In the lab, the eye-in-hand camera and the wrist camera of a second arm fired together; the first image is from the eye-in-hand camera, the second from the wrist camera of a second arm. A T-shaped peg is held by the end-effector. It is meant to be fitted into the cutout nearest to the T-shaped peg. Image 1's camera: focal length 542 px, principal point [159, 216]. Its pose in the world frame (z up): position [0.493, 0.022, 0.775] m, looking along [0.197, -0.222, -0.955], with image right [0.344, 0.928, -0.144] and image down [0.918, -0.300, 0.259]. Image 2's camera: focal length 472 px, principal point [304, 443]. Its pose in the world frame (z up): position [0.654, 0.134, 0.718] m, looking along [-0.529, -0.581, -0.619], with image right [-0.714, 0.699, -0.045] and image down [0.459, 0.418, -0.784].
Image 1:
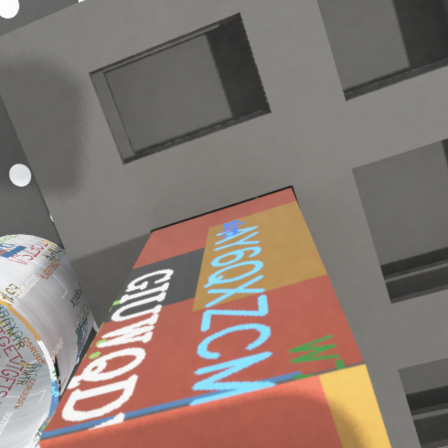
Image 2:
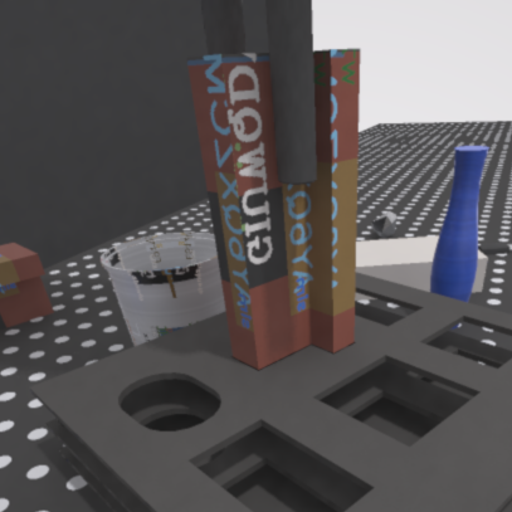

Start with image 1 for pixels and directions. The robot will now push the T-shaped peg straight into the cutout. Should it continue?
Yes. It's lined up and straight, so push it straight in.
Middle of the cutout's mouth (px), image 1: [242, 275]
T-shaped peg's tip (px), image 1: [242, 275]
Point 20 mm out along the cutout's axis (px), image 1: [242, 305]
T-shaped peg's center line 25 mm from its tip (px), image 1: [242, 315]
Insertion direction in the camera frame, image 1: [0.14, -0.26, 0.96]
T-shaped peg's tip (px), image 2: [284, 344]
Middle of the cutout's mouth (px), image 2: [284, 345]
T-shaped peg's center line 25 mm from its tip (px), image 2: [278, 280]
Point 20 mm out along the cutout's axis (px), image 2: [280, 295]
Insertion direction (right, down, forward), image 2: [0.05, 0.78, 0.62]
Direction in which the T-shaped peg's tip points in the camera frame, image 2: [0.05, 0.78, 0.62]
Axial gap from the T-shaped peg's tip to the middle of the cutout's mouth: 0.000 m
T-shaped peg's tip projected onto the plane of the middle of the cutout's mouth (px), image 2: [284, 345]
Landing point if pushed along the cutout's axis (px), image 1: [242, 275]
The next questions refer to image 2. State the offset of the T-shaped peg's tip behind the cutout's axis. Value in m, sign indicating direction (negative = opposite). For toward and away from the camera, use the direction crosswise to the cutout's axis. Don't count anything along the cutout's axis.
0.000
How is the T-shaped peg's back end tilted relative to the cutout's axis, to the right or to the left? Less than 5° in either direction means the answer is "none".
none
